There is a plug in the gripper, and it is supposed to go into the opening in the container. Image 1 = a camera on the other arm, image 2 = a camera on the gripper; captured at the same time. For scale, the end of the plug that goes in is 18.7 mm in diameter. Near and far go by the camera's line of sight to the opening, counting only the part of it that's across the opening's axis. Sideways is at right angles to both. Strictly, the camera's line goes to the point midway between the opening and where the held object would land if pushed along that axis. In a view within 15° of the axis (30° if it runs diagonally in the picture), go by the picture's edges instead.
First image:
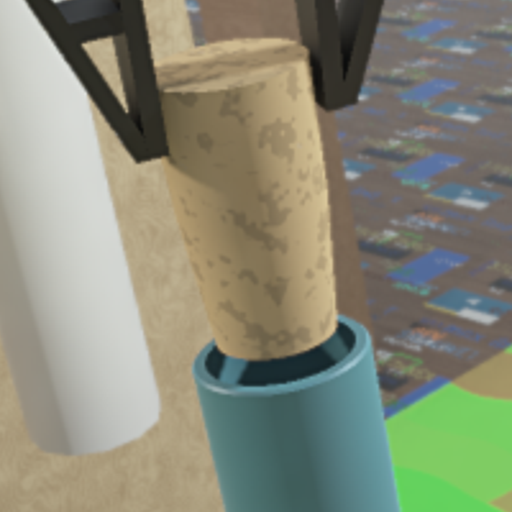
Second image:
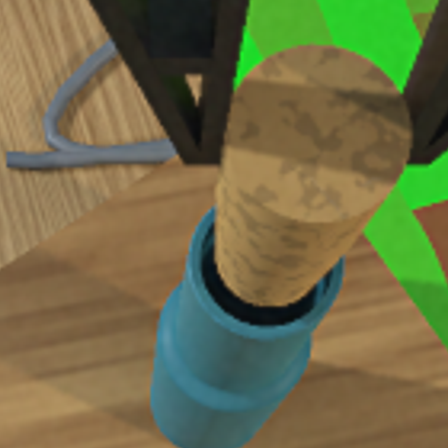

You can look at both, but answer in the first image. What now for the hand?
It's lined up and straight, so guide it straight in.

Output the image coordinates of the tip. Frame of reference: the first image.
(276, 331)

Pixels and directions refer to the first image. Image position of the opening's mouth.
(280, 350)

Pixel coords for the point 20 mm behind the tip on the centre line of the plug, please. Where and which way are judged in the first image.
(247, 183)

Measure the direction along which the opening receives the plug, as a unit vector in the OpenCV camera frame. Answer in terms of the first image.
[0.13, 0.87, 0.48]

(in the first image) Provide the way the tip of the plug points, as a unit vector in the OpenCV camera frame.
[0.12, 0.87, 0.48]

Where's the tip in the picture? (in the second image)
(269, 254)

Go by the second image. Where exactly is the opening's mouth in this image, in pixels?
(266, 261)

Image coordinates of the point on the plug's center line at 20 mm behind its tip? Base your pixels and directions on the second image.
(293, 193)

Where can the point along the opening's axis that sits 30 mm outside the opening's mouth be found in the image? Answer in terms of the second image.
(305, 168)

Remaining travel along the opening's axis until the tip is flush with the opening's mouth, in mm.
2.7 mm

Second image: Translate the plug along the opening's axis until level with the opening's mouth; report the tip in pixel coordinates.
(266, 260)

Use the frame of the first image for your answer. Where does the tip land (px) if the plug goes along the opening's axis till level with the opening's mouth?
(280, 350)
